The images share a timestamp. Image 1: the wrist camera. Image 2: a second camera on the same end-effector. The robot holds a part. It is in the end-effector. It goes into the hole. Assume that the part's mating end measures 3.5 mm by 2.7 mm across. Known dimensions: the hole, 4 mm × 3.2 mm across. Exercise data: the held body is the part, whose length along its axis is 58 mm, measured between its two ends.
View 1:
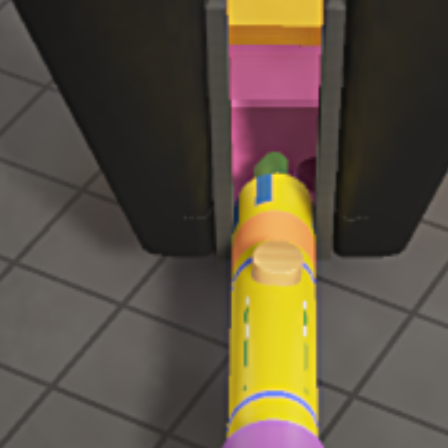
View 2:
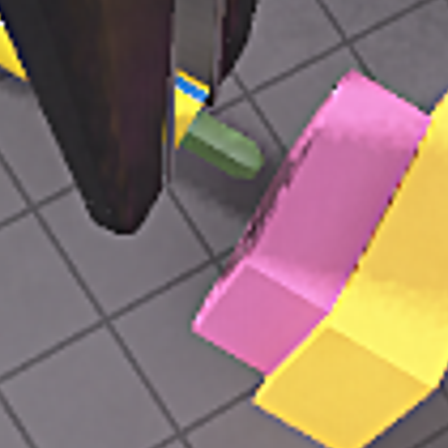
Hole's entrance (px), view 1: x=317, y=175
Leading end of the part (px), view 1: x=274, y=161
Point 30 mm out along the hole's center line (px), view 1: x=321, y=421
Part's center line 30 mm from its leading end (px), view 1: x=272, y=413
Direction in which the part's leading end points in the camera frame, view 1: [0.01, -0.80, 0.61]
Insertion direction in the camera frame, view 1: [0.01, -0.80, 0.61]
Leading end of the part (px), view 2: x=258, y=169
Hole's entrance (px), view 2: x=249, y=234
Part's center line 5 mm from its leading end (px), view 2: x=206, y=138
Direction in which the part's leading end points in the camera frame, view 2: [0.86, 0.50, 0.09]
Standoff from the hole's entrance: 2.1 mm
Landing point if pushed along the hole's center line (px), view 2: x=280, y=183
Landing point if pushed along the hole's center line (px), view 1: x=274, y=145
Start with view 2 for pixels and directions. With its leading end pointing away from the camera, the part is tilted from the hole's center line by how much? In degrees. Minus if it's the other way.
0
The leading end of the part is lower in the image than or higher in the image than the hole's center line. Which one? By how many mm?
Higher, 4.9 mm
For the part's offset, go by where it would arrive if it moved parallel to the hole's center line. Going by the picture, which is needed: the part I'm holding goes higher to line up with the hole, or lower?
lower
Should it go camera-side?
No.
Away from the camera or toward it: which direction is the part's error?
Toward the camera.
